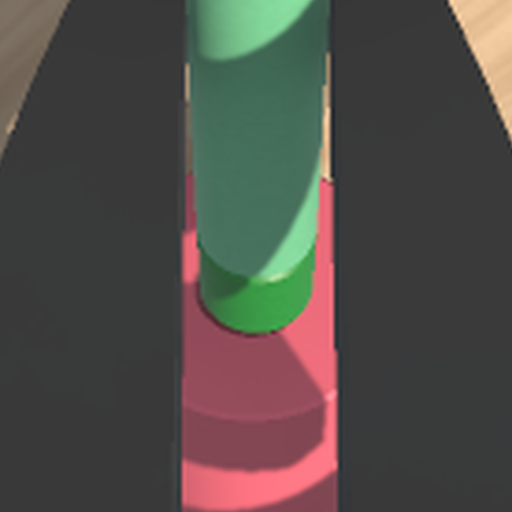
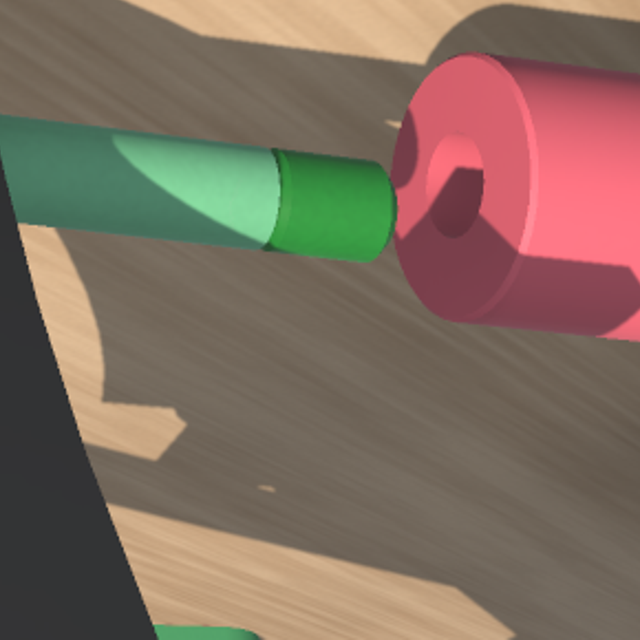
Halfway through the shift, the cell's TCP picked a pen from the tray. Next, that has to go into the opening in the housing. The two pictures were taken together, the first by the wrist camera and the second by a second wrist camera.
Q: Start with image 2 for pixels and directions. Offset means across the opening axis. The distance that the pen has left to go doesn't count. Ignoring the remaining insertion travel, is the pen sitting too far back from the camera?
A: No.
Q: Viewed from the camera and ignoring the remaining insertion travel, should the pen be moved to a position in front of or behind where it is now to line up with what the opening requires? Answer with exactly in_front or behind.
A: behind
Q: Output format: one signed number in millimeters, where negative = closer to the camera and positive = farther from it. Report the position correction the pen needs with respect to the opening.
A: 2
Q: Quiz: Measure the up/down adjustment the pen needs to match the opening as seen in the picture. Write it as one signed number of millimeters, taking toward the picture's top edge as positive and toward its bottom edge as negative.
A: +3 mm
